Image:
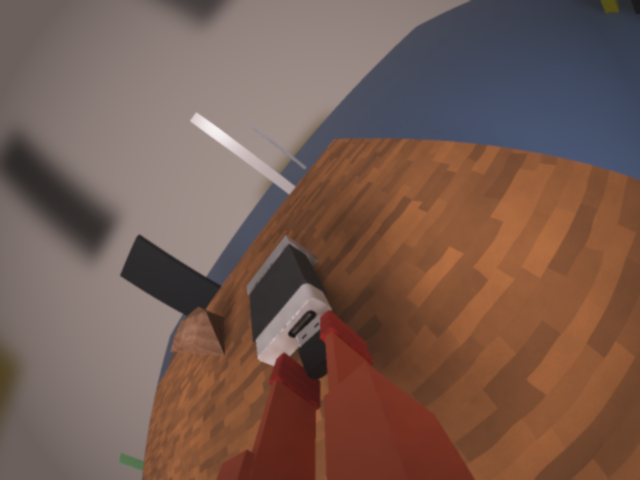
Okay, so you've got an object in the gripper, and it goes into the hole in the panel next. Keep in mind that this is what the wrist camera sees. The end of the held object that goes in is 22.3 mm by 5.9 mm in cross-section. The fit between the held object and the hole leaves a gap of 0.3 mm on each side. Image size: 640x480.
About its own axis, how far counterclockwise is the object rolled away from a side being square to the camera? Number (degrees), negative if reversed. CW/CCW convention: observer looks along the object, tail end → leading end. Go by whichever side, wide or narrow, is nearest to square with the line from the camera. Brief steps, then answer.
Across its leading end, its midline runs from [297, 338] to [324, 314]
Square to the camera, that would run from [293, 334] to [328, 318]
So it's rolled about 26° counterclockwise
Final answer: 26
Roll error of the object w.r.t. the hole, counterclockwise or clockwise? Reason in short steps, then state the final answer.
Across its leading end, its midline runs from [297, 338] to [324, 314]
Matched to the hole, that would run from [299, 339] to [323, 313]
So it's rolled about 7° clockwise
Final answer: Clockwise
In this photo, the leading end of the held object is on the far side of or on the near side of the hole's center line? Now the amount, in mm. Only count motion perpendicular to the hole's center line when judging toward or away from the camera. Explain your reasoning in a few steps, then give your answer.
Leading end at [311, 326], hole at [301, 324]
Gap along the axis ≈ 11.9 mm
Pushed straight in, it lands at [306, 314]
Its miss has a component of 8.0 px to the near side
Scale that way ≈ 1.22 px/mm
Offset = 8.0 / 1.22 = 6.6 mm
Final answer: 6.6 mm to the near side
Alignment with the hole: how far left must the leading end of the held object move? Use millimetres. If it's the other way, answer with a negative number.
4.6
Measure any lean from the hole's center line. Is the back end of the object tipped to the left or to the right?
right
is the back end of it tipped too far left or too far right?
right
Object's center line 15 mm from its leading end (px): [319, 344]
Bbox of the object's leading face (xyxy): [296, 313, 326, 339]
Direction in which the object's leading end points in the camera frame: [-0.31, -0.37, 0.88]
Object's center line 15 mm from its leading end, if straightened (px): [317, 344]
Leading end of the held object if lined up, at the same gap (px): [306, 336]
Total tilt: 3°
